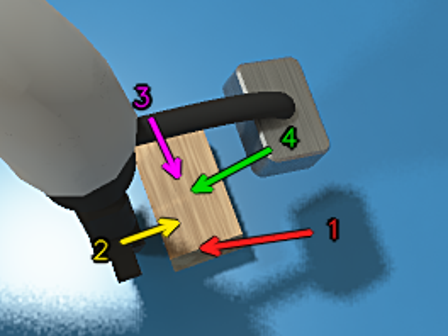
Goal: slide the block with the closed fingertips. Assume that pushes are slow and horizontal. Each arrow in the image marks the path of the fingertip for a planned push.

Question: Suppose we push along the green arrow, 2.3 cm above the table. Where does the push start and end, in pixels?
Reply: From [269, 150] to [195, 189]

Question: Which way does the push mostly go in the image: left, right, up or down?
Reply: left

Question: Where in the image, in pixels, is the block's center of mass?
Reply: [187, 197]

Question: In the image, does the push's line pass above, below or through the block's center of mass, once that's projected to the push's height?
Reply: Through it

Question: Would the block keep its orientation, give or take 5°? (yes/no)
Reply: yes
